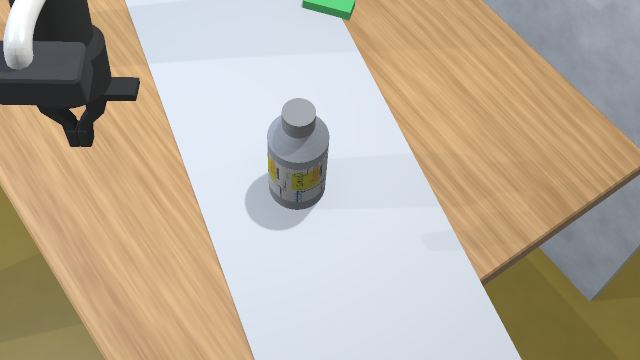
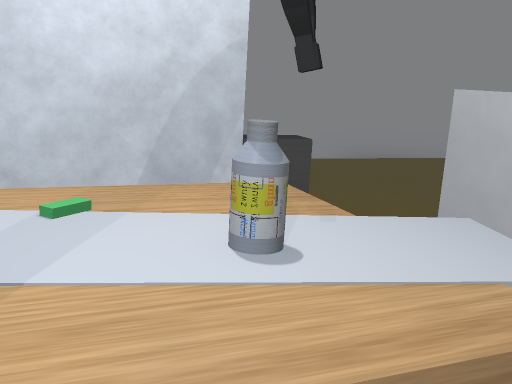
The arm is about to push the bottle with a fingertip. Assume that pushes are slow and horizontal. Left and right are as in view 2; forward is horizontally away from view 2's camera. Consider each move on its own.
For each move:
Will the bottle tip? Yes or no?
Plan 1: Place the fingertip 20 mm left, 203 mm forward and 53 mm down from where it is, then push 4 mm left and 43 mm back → Yes
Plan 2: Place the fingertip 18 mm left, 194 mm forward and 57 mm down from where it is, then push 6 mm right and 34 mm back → Yes
